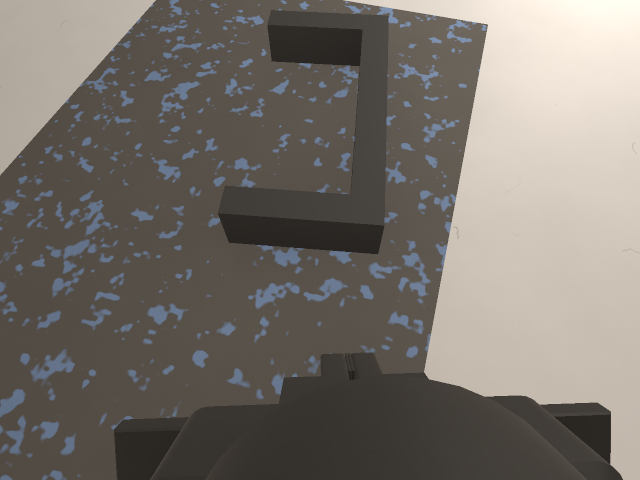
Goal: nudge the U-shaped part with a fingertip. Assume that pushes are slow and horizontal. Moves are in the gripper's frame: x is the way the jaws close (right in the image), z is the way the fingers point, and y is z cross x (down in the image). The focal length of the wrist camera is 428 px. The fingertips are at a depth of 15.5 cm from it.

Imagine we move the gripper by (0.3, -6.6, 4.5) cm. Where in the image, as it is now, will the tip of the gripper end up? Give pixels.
(342, 199)

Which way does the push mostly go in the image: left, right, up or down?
up

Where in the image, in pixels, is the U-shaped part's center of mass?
(341, 117)

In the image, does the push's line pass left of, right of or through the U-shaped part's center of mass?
Through it

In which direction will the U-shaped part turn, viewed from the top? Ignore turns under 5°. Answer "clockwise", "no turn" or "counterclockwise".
no turn
